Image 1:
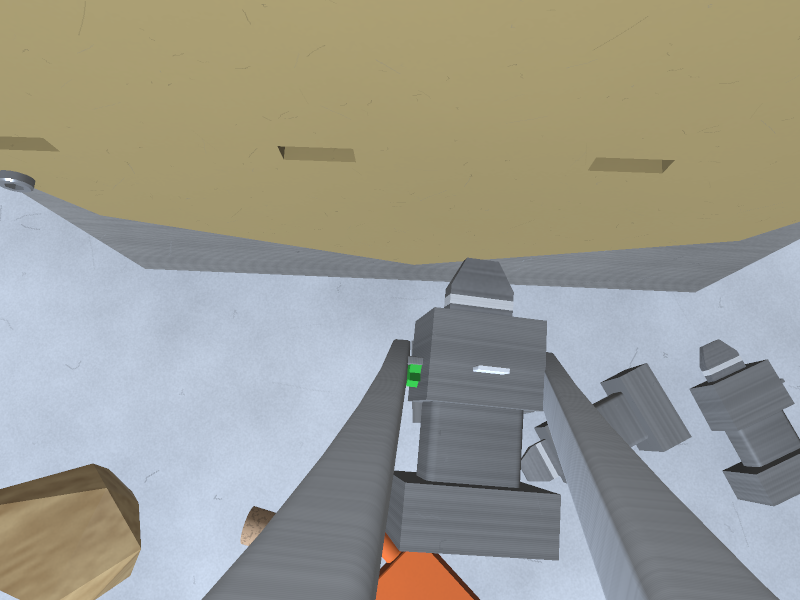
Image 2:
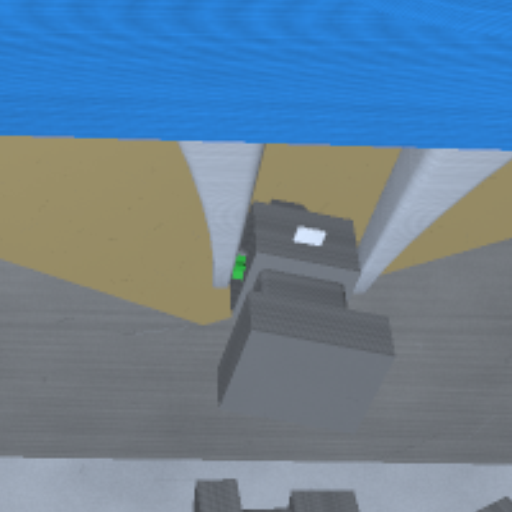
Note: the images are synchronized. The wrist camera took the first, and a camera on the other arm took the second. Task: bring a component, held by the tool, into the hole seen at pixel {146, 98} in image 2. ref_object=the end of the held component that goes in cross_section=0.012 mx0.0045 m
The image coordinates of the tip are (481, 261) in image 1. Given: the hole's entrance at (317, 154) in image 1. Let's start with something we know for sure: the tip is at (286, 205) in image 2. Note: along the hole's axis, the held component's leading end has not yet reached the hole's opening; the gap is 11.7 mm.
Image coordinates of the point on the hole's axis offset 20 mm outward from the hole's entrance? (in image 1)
(307, 269)

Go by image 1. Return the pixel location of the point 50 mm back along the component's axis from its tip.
(463, 536)

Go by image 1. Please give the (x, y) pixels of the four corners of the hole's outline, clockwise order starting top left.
(277, 146), (353, 148), (356, 162), (283, 159)

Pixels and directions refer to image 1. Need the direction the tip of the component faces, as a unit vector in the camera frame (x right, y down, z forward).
[0.09, -0.98, 0.20]

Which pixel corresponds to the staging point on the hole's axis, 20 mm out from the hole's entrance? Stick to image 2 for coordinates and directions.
(149, 153)

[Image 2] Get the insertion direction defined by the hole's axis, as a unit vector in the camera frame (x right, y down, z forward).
[0.02, -0.64, 0.77]

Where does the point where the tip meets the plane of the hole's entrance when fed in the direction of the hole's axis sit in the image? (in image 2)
(280, 172)

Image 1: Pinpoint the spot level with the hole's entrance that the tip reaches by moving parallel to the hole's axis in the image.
(482, 203)

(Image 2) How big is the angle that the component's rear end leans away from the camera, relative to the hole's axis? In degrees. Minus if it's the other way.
1

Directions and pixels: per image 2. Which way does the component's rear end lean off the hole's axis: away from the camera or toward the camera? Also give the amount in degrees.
away, 1°

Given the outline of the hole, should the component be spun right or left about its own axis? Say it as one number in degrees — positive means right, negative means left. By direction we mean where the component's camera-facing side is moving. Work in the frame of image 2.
-11

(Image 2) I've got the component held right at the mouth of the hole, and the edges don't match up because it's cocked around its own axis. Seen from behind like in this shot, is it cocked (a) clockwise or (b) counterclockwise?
a

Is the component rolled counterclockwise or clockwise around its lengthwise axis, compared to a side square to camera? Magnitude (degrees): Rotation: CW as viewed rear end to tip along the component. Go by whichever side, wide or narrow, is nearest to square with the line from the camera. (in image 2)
clockwise, 22°

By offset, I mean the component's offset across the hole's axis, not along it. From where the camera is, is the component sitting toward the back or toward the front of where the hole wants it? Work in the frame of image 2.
back

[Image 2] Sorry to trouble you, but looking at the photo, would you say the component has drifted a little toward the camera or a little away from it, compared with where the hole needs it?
away

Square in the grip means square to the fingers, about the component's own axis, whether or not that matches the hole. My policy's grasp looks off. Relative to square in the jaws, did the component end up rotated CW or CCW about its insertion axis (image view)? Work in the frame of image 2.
CW

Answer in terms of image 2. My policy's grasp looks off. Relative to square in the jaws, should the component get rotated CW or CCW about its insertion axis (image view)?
CCW

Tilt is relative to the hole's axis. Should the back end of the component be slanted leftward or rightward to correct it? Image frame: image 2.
It should be slanted rightward.

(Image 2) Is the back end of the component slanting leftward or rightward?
It slants leftward.

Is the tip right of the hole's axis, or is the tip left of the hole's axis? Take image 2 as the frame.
right

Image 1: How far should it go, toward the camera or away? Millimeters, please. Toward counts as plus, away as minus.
+17.6 mm

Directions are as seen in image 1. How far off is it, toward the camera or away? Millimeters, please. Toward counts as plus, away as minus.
-17.6 mm

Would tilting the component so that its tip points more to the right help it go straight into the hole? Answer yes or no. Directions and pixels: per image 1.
no

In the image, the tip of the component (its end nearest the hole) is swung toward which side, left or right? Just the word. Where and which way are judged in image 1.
right
